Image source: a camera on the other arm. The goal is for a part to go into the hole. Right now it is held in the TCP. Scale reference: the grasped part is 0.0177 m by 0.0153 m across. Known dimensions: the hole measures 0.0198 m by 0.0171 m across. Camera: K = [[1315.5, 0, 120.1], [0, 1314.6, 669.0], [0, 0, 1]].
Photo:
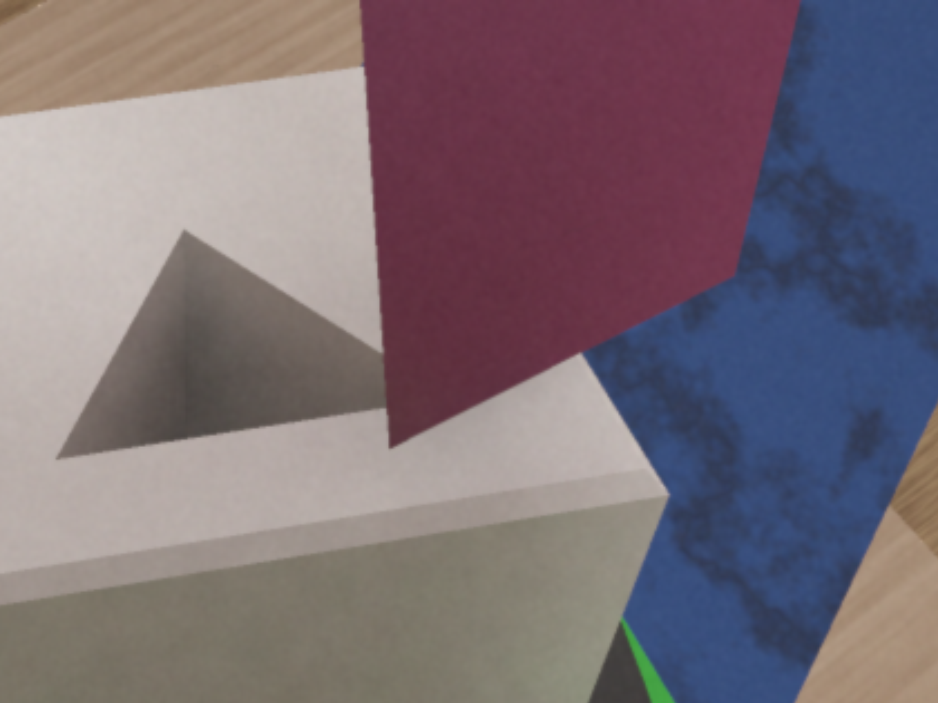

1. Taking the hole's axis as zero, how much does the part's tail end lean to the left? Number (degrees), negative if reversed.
8
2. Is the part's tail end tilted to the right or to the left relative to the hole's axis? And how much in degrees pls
left, 8 degrees
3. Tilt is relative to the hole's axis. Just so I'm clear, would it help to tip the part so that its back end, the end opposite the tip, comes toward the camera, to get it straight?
No
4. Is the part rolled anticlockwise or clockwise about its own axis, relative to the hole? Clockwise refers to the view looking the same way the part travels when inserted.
anticlockwise
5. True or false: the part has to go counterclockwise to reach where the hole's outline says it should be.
False.
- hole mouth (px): (229, 355)
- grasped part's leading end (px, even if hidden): (499, 309)
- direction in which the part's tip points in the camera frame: [0.21, 0.49, 0.84]
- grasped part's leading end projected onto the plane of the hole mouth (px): (485, 373)
